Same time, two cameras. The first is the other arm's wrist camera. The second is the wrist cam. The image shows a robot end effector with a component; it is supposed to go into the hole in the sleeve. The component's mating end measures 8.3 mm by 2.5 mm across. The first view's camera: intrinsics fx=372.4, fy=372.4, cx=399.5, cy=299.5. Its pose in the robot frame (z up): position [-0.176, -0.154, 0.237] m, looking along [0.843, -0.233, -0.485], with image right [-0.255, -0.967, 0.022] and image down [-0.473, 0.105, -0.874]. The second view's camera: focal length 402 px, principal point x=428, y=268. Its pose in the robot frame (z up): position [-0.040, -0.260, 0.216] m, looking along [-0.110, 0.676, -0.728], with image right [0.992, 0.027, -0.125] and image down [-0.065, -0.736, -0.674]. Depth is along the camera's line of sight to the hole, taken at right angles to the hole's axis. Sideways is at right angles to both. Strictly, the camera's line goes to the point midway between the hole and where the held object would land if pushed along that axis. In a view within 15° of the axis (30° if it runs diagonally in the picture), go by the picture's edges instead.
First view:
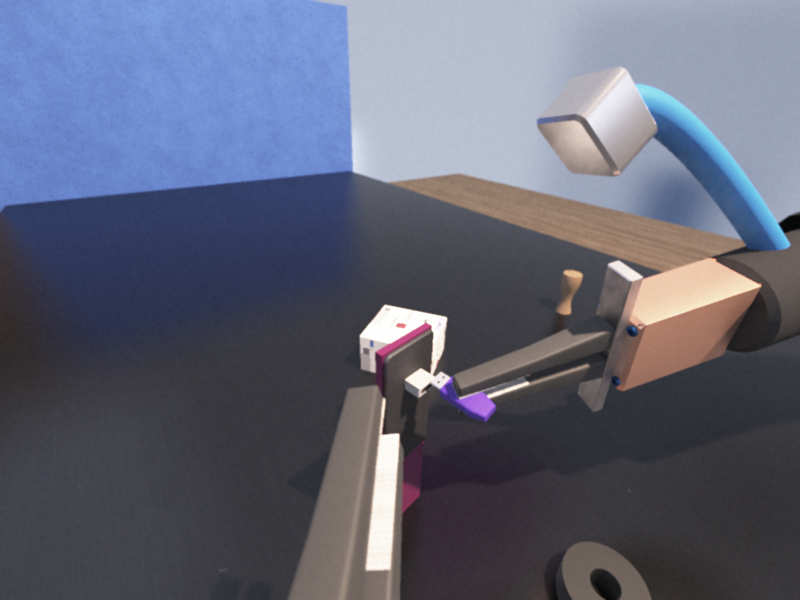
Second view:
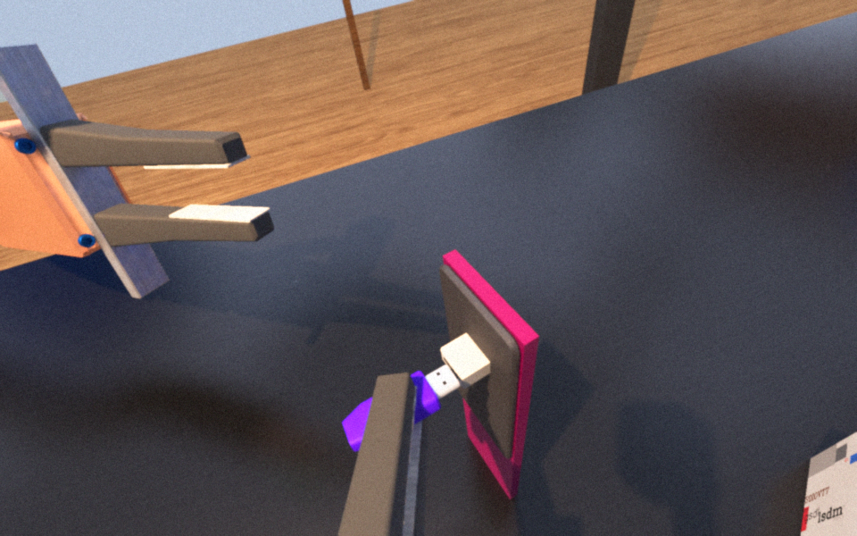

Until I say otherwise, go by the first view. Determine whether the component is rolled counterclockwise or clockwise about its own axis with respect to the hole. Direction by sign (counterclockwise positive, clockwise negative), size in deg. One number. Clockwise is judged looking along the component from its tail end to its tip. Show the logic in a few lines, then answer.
Across its tip, its midline runs from x=430, y=383 to x=441, y=372
Matched to the hole, that would run from x=430, y=381 to x=441, y=373
So it's rolled about 14° counterclockwise
So: 14

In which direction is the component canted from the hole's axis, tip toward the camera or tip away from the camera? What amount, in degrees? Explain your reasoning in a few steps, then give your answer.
If it were straight, the component would be seen about 64° from end-on
It's seen about 64° from end-on
Its tail end leans 64 - 64 = 0°
So: 0°

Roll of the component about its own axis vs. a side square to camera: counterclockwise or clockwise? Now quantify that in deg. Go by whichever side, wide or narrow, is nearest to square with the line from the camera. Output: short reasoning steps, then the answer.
Across its tip, its midline runs from x=430, y=383 to x=441, y=372
Square to the camera, that would run from x=431, y=385 to x=440, y=370
So it's rolled about 29° clockwise
So: 29° clockwise

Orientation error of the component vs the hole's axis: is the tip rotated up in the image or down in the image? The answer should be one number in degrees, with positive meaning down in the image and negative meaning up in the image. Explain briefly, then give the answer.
Tip at x=435, y=377
30 mm back along its center line: x=488, y=412
If it were straight, that would be at x=490, y=410
The difference has a component of 2.8 px down in the image
At about 2.34 px/mm, that's 2.8 / 2.34 = 1.2 mm
Its tail end leans asin(1.2 / 30) = 2° that way, so its tip points up in the image
So: -2

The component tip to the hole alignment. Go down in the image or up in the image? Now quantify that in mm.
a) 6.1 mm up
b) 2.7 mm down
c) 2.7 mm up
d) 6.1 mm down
d

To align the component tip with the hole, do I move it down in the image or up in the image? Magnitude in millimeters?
6.1 mm down

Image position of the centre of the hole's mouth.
x=427, y=387

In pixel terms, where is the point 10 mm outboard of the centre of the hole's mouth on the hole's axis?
x=443, y=398

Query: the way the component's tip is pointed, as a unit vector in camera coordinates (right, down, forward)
[-0.70, -0.38, 0.60]

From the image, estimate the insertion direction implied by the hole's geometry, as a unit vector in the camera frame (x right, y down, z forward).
[-0.73, -0.35, 0.59]

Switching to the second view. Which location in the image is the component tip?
x=453, y=375

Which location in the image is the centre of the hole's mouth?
x=451, y=368

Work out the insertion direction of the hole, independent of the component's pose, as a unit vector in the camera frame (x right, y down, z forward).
[0.86, -0.44, 0.26]

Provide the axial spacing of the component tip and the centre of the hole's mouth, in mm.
1.6

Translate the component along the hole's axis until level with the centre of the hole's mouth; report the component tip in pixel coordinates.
x=458, y=371

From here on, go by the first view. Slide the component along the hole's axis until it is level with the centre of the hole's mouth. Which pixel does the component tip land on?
x=433, y=376

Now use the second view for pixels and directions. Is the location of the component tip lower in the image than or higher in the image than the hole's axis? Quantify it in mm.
1.7 mm lower

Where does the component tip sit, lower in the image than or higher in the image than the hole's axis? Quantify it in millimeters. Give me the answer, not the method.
1.7 mm lower
